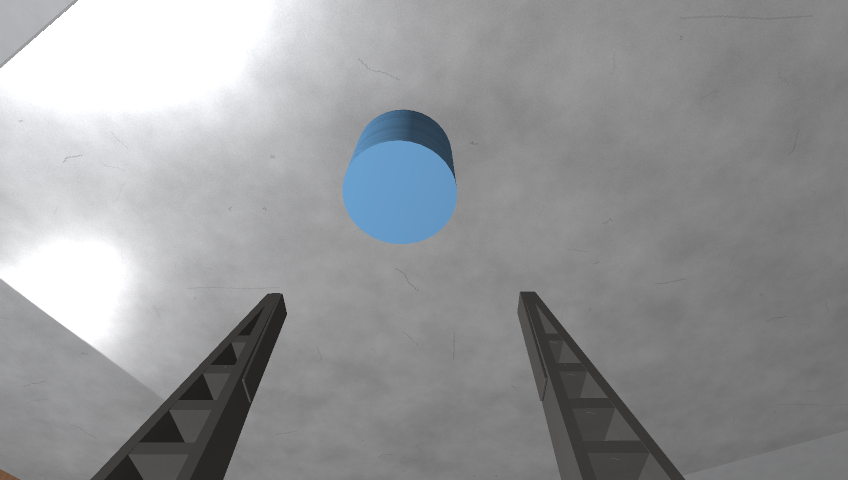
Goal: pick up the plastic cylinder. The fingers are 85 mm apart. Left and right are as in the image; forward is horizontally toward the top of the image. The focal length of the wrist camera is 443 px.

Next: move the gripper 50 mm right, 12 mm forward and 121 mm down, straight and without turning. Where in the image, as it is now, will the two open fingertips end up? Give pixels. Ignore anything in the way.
(424, 151) and (570, 150)

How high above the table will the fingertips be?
25 mm

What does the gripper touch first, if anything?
The plastic cylinder

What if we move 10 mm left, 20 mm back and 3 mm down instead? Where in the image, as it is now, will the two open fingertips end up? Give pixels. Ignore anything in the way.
(271, 337) and (486, 336)

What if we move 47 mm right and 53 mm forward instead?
(410, 168) and (693, 165)

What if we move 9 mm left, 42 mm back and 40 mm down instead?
(303, 316) and (476, 315)

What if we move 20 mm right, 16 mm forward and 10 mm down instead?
(338, 253) and (573, 251)

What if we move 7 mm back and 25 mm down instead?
(303, 279) and (505, 277)

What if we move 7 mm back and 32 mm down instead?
(307, 267) and (503, 265)

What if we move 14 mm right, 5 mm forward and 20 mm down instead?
(331, 260) and (545, 259)

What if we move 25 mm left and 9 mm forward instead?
(209, 284) and (448, 282)
